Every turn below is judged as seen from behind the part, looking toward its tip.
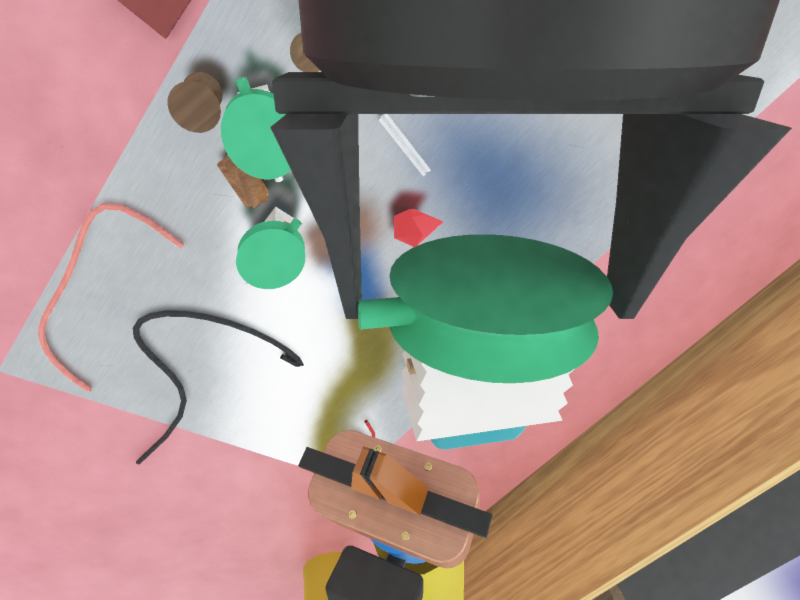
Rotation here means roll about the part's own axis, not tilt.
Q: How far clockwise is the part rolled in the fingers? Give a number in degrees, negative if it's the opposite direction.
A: -12
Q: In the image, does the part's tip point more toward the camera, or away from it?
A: Away
